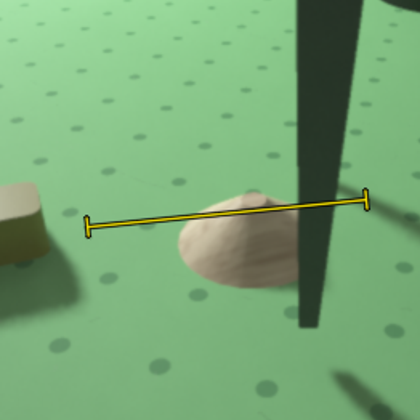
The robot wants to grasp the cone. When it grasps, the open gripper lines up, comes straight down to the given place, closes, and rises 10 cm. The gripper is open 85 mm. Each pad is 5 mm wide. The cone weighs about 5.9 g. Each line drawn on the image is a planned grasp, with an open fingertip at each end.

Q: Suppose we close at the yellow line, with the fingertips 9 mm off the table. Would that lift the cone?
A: No.
